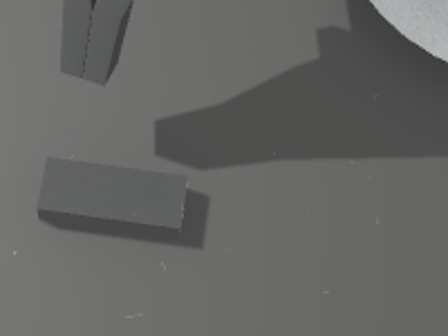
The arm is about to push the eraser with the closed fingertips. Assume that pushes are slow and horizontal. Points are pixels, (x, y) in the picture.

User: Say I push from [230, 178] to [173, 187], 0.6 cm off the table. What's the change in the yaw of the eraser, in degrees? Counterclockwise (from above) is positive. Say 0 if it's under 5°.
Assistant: 0
